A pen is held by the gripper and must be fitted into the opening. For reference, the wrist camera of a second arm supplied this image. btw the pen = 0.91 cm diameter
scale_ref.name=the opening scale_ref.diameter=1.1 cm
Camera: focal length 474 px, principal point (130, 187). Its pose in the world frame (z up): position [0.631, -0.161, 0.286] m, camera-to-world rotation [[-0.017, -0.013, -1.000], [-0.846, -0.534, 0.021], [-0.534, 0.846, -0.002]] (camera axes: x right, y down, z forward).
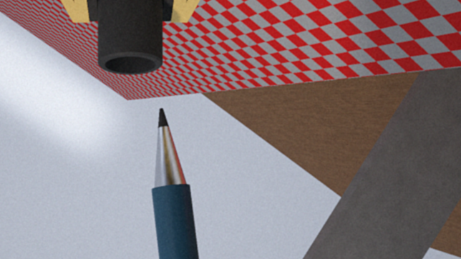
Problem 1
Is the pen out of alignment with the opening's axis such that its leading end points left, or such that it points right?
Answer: Left

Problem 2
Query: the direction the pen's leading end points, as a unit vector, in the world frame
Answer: [-0.11, 0.62, -0.78]

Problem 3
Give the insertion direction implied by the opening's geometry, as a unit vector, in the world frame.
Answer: [-0.06, 0.53, -0.84]

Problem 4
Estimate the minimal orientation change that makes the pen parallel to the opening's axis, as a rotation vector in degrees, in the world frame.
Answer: [-6, -3, -1]

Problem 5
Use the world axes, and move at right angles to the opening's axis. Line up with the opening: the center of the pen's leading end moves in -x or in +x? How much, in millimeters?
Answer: 11 mm +x

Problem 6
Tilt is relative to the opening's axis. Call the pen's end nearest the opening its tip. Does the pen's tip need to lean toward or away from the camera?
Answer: It needs to lean toward the camera.

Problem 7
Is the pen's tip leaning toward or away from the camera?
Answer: It's leaning away from the camera.

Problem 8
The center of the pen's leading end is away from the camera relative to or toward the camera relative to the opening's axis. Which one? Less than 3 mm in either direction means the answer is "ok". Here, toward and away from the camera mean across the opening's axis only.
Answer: Away
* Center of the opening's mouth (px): (130, 65)
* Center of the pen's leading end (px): (161, 108)
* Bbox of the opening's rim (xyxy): [104, 56, 155, 73]
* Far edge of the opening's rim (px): (131, 73)
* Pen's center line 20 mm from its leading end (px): (171, 191)
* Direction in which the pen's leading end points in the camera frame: [-0.11, -0.99, 0.13]
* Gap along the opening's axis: 7 mm
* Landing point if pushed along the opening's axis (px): (161, 80)
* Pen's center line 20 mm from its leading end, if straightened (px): (161, 192)
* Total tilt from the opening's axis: 7 degrees
